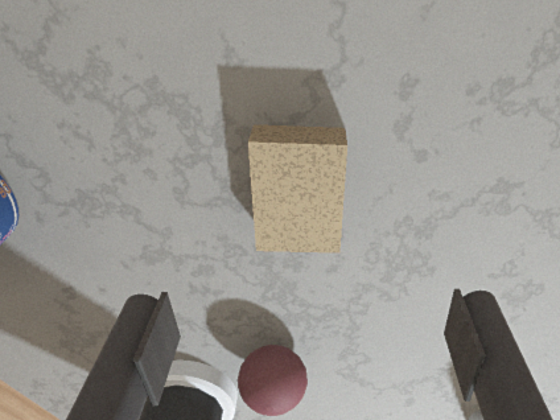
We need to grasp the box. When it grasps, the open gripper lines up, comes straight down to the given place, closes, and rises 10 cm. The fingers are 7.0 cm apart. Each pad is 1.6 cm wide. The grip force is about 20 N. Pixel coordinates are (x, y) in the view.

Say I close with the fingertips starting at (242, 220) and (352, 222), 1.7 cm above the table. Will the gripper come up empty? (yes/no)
no
